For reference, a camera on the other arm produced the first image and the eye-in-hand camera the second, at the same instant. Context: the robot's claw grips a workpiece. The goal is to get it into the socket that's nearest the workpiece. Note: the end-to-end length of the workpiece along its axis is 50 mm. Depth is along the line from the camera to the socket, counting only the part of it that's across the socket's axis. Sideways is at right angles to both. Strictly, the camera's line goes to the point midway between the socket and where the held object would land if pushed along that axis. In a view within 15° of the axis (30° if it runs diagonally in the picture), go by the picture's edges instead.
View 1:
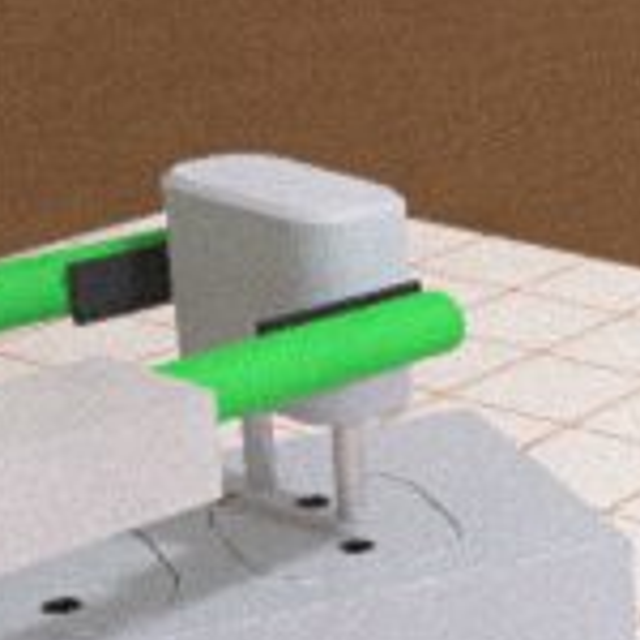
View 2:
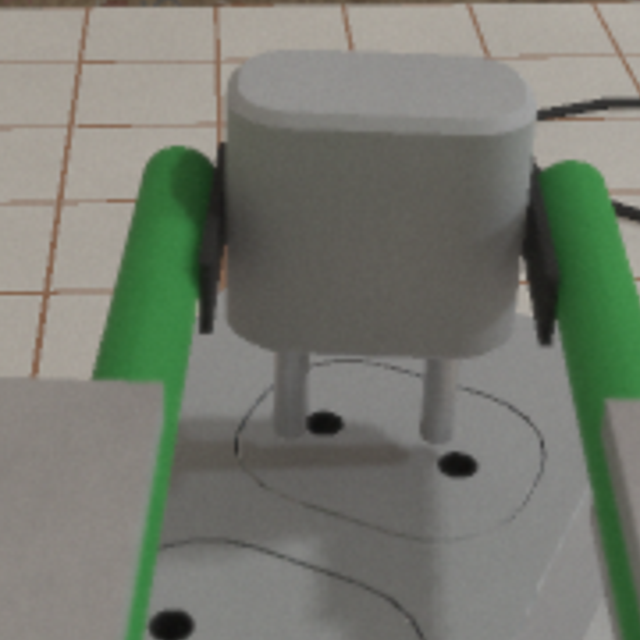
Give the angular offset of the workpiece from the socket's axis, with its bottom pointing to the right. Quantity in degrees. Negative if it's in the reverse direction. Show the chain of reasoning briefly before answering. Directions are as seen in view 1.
Bottom at (306, 504)
30 mm back along its center line: (293, 315)
If it were straight, that would be at (286, 316)
The difference has a component of 6.7 px to the right
At about 7.37 px/mm, that's 6.7 / 7.37 = 0.9 mm
Its top leans asin(0.9 / 30) = 2° that way, so its bottom points to the left
Answer: -2
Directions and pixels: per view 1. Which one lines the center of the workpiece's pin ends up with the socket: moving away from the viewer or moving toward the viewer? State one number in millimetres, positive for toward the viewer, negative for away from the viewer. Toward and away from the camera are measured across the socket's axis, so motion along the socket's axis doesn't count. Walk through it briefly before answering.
View 1: bottom at (306, 504), socket at (334, 523)
View 2: bottom at (362, 434), socket at (389, 444)
Let g be the gap along the axis, d the offset away from view 1's camera, and s the offset to the right in view 1
s ≈ -3.6 mm
In view 1 it looks 3.2 mm out along the axis: 0.91 g + 0.4 d = 3.2
In view 2 it looks -3.6 mm across the axis (right is positive): -0.79 d + 0.61 s = -3.6
Solving: g = 2.7 mm, d = 1.8 mm
Answer: 1.8
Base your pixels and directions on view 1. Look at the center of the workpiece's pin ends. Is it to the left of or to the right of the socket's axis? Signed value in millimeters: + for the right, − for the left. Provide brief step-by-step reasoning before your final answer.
Bottom at (306, 504), socket at (334, 523)
Gap along the axis ≈ 2.8 mm
Pushed straight in, it lands at (308, 521)
Its miss has a component of 25.5 px to the left
Scale that way ≈ 7.03 px/mm
Offset = 25.5 / 7.03 = 3.6 mm
Answer: -3.6
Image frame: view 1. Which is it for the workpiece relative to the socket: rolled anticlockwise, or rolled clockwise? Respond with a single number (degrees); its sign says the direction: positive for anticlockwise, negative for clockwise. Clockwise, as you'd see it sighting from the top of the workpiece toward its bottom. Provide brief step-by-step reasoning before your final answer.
Across its bottom, its midline runs from (295, 508) to (317, 500)
Matched to the socket, that would run from (292, 506) to (320, 502)
So it's rolled about 24° anticlockwise
Answer: 24
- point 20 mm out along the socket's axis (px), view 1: (322, 401)
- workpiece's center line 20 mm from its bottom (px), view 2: (369, 303)
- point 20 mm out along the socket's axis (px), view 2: (396, 318)
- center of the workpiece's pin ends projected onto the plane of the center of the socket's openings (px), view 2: (362, 451)
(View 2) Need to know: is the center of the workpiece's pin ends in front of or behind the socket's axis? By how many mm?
1.8 mm in front
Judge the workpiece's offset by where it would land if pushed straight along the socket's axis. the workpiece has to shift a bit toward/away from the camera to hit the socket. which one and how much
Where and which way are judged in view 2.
away, 1.8 mm
